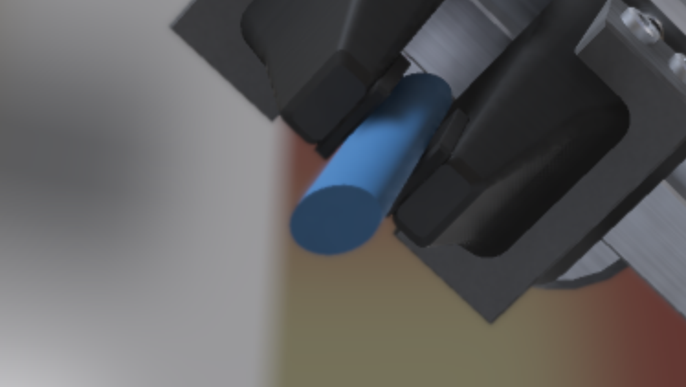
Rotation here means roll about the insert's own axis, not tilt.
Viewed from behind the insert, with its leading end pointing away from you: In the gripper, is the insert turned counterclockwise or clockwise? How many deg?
Counterclockwise, 24 deg

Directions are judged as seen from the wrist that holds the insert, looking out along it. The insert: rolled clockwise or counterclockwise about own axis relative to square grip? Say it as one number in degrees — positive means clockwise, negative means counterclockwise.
-24

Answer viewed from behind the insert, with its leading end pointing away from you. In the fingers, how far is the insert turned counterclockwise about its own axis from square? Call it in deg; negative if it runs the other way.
24

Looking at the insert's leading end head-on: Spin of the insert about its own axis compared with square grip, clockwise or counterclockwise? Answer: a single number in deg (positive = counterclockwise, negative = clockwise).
-24
